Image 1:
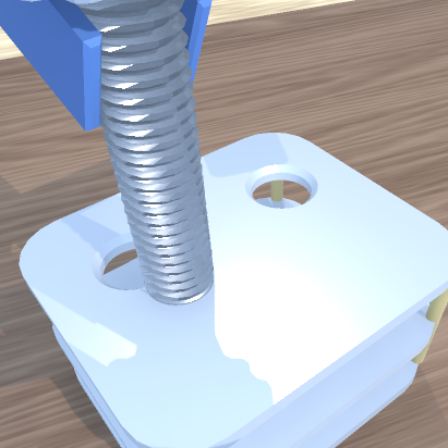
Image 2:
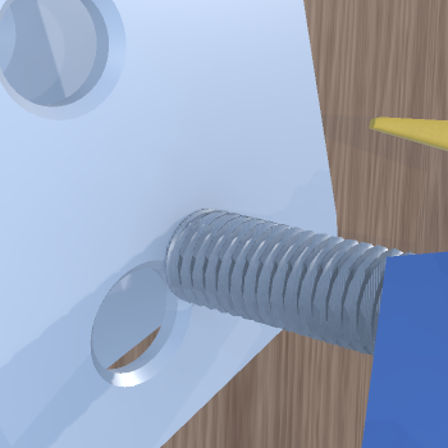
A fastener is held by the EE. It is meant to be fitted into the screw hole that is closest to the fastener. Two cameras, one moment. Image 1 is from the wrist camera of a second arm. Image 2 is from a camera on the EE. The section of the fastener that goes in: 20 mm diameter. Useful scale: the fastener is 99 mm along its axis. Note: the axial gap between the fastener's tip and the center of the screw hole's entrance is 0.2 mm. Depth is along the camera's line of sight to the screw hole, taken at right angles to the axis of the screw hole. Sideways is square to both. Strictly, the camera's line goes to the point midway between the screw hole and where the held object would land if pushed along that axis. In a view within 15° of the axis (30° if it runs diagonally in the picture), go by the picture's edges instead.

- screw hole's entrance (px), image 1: (133, 259)
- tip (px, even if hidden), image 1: (180, 280)
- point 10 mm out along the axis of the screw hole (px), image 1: (126, 233)
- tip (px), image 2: (198, 253)
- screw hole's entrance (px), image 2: (144, 322)
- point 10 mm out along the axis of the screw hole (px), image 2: (183, 335)
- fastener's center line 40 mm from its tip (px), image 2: (359, 295)
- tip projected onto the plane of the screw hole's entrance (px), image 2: (197, 253)
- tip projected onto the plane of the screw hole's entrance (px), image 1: (180, 281)
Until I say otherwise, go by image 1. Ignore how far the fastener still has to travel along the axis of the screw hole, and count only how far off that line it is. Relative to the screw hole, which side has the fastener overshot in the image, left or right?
Right
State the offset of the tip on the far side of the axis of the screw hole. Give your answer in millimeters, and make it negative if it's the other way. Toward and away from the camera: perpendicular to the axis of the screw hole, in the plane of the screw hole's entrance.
-12.8
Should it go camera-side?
No.
